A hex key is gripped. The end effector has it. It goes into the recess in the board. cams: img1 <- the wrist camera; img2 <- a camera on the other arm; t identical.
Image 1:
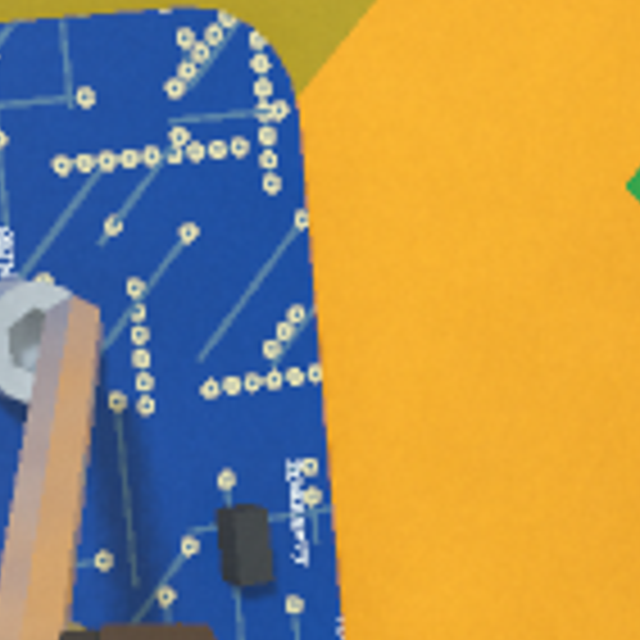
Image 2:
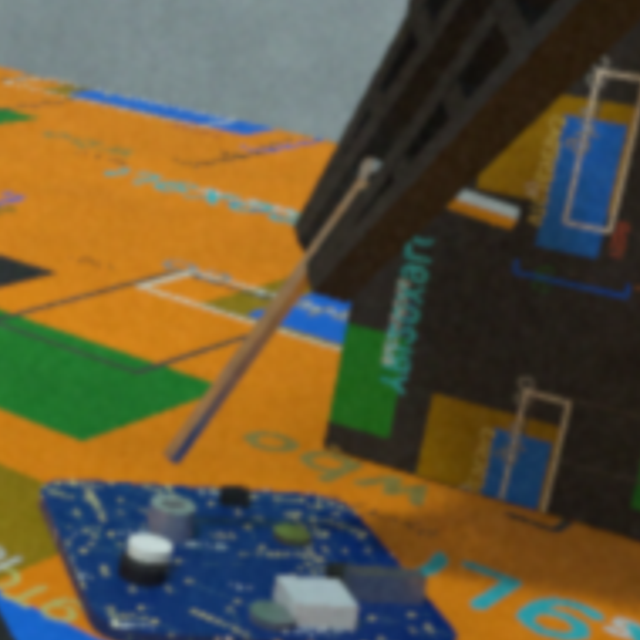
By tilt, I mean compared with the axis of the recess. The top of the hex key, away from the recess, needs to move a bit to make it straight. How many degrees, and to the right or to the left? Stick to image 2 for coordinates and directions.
20.5° to the left
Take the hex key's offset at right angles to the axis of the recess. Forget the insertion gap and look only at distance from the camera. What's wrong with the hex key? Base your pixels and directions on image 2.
Too close to the camera.
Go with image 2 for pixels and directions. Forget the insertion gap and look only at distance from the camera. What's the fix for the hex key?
Move it away from the camera.
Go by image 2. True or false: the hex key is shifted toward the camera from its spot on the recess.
True
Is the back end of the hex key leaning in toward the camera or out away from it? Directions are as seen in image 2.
toward
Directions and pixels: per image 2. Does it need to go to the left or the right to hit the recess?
right
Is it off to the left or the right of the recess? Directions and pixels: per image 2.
left
